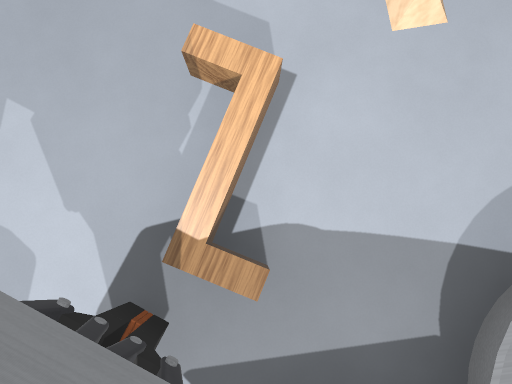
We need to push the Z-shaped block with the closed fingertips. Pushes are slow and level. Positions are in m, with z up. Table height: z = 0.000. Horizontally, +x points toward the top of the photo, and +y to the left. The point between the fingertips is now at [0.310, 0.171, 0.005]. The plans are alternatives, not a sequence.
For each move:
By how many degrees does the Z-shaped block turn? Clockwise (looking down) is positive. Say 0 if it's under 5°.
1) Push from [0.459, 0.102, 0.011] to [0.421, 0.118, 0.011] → 0
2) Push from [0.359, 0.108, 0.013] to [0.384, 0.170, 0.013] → 45
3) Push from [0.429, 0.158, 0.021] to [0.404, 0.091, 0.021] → 39
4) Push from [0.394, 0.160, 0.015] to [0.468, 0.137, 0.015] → 12
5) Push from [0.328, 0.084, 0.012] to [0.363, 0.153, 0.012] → 31
